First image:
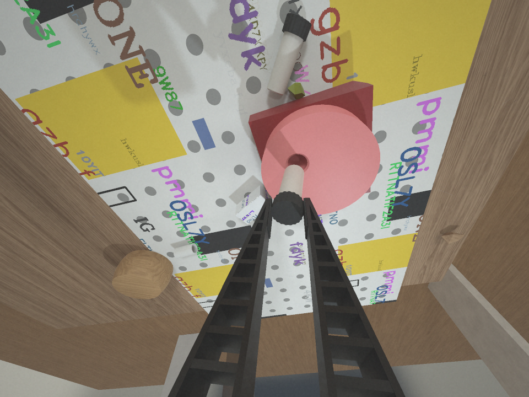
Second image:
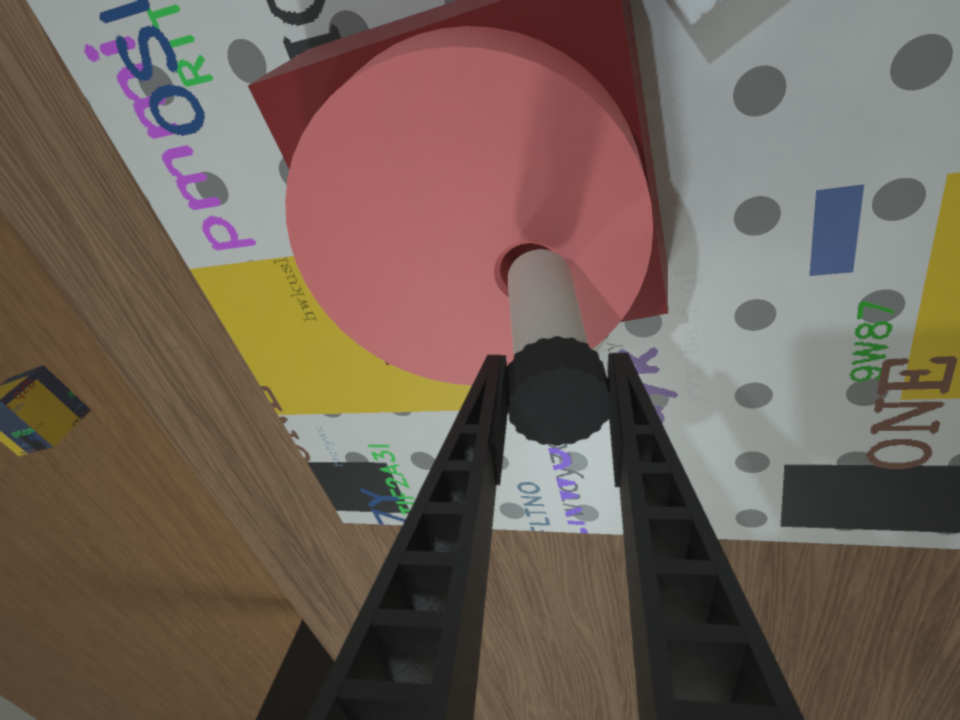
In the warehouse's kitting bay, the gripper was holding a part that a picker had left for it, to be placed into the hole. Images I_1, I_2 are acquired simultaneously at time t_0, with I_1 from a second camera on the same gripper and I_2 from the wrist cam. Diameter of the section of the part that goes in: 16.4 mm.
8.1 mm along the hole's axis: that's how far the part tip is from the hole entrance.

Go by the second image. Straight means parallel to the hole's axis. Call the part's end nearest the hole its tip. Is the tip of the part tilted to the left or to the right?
The tip is tilted to the left.
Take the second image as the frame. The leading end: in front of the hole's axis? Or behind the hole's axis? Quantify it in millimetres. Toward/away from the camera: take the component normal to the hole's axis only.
4.1 mm in front
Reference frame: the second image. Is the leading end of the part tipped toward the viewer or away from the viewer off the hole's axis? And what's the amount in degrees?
0.6 deg away
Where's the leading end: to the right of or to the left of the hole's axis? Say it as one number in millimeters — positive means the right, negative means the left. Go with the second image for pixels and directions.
2.4
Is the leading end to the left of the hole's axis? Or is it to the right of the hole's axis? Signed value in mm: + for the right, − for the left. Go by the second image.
2.4
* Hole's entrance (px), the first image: (297, 164)
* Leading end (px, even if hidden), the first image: (294, 173)
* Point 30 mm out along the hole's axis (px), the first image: (298, 183)
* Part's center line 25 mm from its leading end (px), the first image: (291, 189)
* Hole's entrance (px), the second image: (530, 273)
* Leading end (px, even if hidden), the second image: (538, 275)
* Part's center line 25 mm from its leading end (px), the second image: (547, 330)
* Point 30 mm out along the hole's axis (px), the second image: (524, 337)
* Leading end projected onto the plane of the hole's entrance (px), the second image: (539, 260)
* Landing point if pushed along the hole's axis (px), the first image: (294, 168)
